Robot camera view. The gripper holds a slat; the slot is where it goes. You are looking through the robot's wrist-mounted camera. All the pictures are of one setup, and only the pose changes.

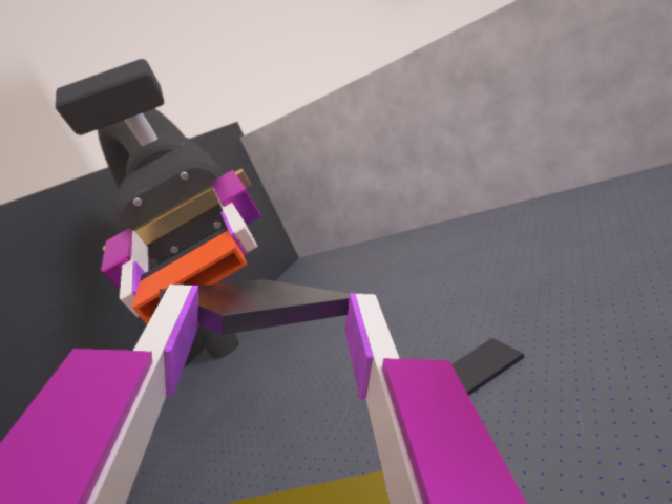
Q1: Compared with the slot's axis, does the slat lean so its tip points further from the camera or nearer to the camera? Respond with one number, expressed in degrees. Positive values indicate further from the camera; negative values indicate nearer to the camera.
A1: 15
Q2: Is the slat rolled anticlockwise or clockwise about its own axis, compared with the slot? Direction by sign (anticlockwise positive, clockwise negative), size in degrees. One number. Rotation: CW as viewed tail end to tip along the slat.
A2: -32
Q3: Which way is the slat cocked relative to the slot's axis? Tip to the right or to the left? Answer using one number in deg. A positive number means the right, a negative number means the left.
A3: -16
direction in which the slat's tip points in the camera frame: [-0.55, -0.02, 0.83]

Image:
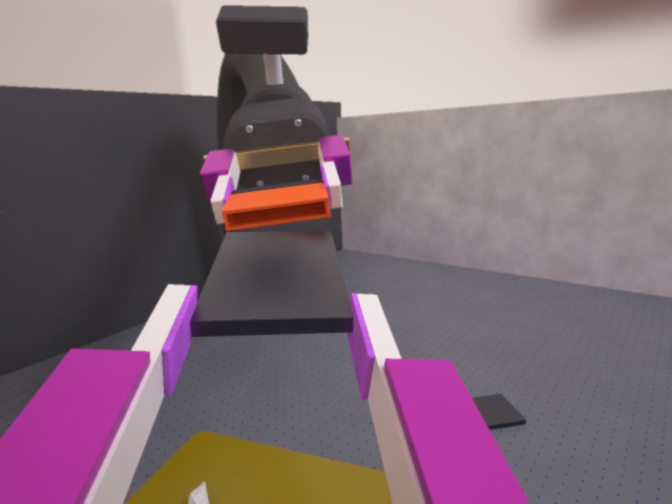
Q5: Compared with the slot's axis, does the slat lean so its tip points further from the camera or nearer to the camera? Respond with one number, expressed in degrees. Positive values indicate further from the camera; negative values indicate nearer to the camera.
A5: 0
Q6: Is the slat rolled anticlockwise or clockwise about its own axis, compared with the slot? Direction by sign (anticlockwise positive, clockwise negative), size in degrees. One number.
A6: -8
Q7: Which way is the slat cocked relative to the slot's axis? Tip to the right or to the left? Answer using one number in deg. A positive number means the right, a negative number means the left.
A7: 0
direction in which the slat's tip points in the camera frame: [-0.10, -0.37, 0.92]

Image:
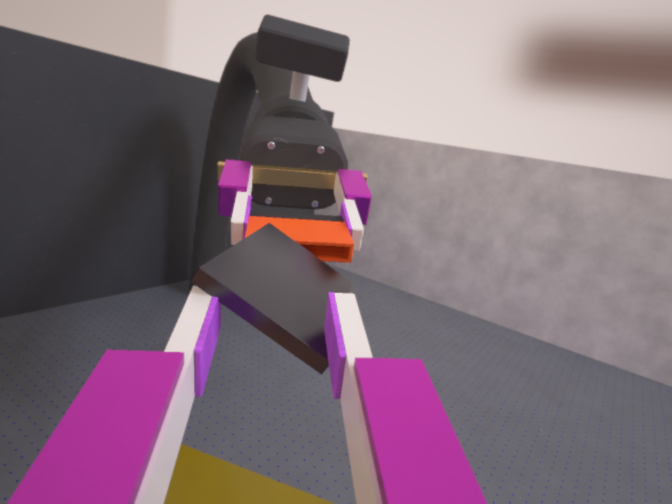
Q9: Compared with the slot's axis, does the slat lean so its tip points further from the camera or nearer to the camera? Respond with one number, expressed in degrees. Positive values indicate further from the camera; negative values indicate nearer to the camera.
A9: 11
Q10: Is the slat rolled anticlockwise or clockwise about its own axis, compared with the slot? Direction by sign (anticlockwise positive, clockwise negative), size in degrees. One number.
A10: -30
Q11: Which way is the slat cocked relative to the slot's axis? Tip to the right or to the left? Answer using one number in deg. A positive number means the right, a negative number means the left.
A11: 12
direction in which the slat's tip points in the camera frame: [0.11, -0.23, 0.97]

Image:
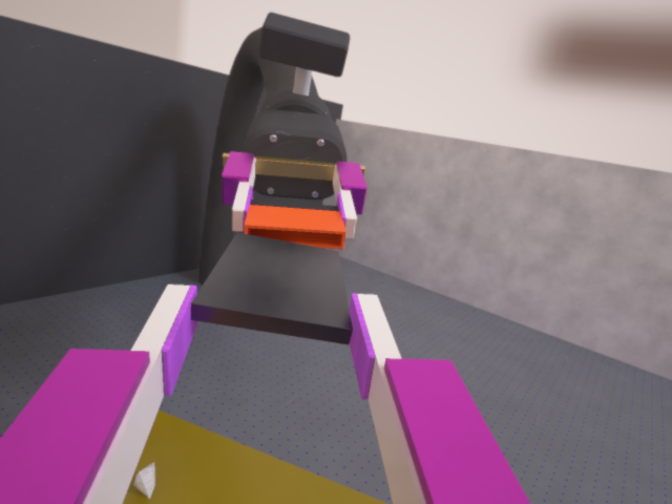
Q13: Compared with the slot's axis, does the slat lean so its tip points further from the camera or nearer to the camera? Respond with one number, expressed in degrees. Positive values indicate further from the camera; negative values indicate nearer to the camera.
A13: 6
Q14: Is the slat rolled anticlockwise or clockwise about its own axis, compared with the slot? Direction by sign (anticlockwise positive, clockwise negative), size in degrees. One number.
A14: -6
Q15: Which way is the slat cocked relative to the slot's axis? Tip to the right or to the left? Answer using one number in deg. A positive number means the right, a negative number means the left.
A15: 3
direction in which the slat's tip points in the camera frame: [-0.05, -0.30, 0.95]

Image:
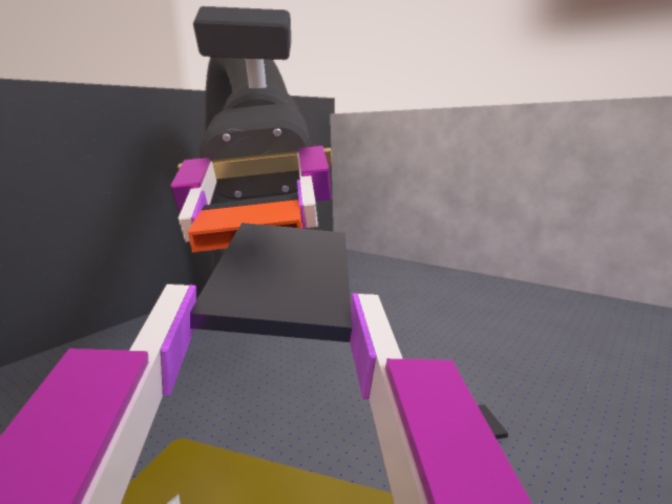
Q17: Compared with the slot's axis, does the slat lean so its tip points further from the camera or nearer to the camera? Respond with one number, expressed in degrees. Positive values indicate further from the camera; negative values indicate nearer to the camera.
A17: -1
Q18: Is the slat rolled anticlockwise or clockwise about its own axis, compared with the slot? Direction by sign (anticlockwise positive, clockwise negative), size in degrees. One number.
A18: -11
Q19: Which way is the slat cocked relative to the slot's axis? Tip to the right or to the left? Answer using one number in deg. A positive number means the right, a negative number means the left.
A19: 5
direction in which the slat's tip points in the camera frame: [-0.01, -0.40, 0.92]

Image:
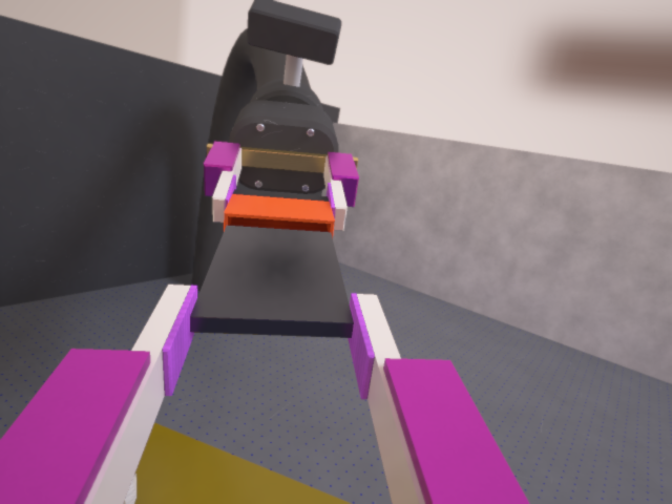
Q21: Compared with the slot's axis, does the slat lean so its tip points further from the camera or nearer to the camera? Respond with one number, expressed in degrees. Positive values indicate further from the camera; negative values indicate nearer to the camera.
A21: 0
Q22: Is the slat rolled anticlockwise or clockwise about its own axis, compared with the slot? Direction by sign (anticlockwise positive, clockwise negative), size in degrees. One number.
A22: 0
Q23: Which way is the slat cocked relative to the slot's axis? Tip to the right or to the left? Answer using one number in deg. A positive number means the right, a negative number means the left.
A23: 0
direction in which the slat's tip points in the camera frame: [-0.10, -0.39, 0.92]

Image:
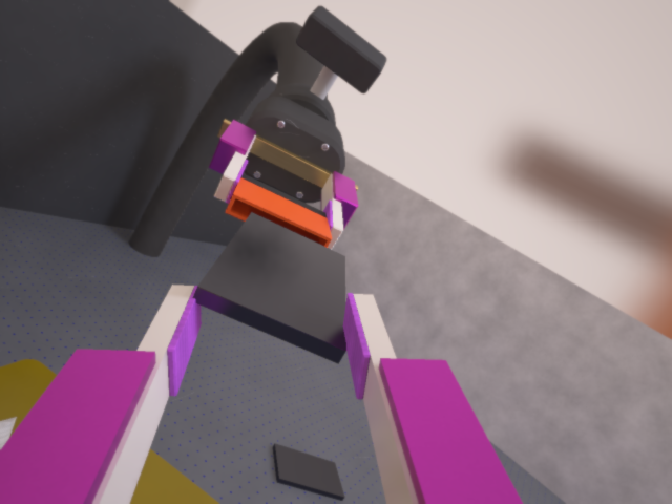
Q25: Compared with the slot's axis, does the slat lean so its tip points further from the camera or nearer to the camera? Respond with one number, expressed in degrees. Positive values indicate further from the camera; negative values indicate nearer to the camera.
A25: 2
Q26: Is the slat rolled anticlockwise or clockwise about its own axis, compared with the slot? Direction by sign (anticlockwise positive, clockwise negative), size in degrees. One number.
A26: 1
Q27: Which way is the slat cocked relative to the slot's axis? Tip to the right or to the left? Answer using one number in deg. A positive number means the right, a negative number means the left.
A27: 7
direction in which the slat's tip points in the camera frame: [0.01, -0.35, 0.94]
